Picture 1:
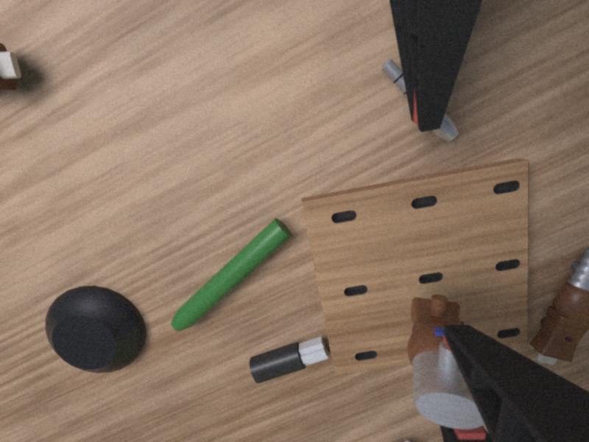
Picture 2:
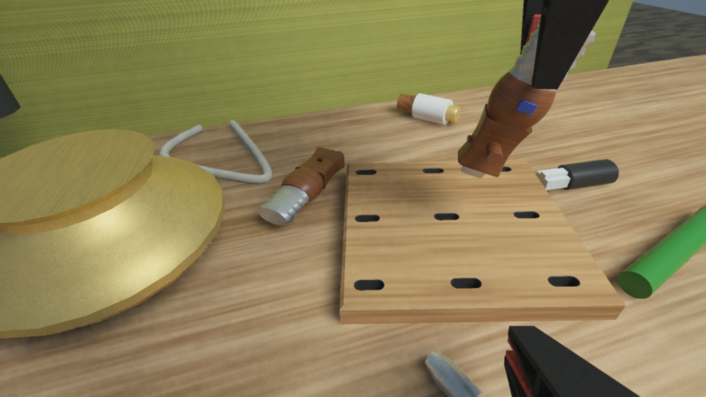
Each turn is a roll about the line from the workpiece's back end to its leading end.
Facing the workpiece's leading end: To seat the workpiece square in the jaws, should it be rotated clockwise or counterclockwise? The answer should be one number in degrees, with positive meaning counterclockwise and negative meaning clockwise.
+0.9
